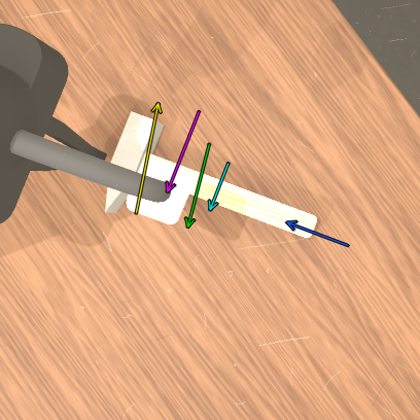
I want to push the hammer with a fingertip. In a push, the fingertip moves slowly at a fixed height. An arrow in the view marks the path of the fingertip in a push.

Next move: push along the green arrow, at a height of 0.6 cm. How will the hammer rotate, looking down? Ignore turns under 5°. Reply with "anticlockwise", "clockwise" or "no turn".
clockwise
